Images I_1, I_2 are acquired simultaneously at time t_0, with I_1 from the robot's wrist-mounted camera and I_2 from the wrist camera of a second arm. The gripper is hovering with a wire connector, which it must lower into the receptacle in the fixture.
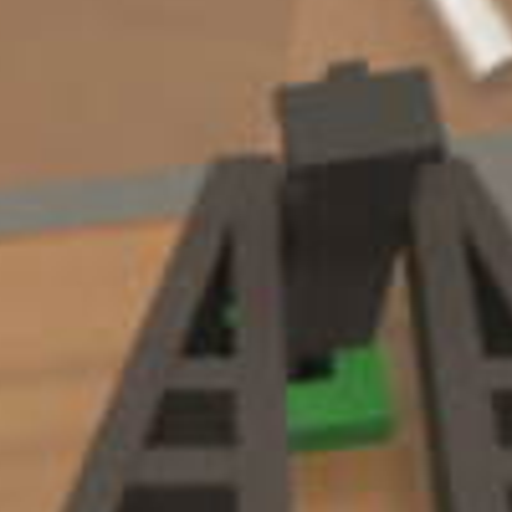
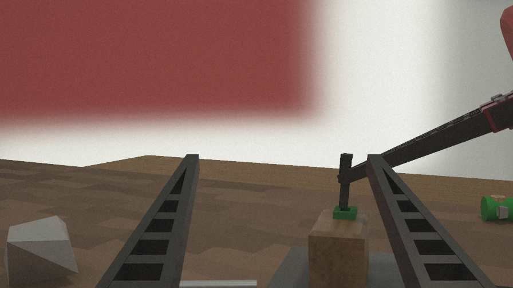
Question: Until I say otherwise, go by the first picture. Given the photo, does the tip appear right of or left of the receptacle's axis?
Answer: Right

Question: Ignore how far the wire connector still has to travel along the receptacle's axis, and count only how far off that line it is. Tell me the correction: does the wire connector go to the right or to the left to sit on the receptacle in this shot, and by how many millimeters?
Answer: To the left, 2.6 millimeters

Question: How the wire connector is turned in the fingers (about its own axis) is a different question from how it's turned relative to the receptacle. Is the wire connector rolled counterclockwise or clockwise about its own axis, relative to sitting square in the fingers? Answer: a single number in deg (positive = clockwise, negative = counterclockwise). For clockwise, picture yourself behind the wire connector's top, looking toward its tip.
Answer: -10

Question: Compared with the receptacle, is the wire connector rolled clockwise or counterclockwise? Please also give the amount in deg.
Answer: Counterclockwise, 3°

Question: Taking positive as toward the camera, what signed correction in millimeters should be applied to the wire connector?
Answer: +2.0 mm
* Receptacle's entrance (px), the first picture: (273, 352)
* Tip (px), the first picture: (315, 324)
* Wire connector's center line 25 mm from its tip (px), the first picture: (355, 140)
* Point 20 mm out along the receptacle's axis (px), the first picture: (281, 189)
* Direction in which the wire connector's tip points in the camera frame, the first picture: [-0.05, 0.49, 0.87]
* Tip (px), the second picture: (343, 206)
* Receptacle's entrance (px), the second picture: (345, 209)
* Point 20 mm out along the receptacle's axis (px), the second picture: (345, 171)
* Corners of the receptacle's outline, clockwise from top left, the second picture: (341, 207), (350, 207), (349, 211), (339, 210)
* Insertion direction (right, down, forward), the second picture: [0.02, 0.99, 0.11]
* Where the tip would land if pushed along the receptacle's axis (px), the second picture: (343, 207)
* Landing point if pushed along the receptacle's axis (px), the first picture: (314, 327)
